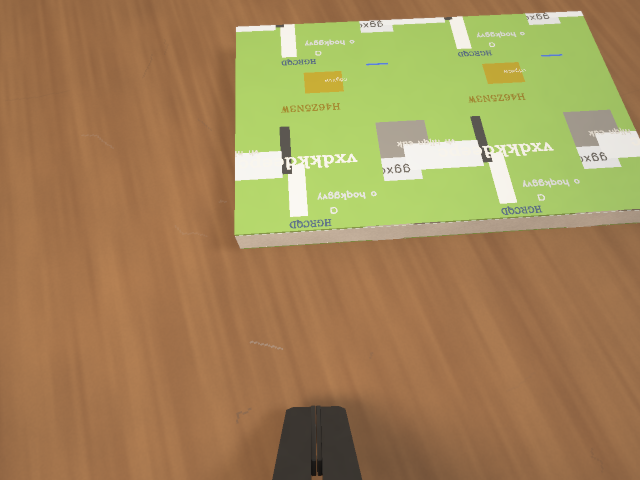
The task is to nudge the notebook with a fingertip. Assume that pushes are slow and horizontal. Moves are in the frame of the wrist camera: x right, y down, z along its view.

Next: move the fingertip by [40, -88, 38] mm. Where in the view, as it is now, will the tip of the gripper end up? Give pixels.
[417, 152]

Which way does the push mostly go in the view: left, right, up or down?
up

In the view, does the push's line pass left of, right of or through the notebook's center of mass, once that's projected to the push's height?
Through it

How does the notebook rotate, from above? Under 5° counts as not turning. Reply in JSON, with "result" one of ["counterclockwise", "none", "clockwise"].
{"result": "none"}

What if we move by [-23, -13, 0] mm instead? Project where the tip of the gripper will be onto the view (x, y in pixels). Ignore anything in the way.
[241, 370]
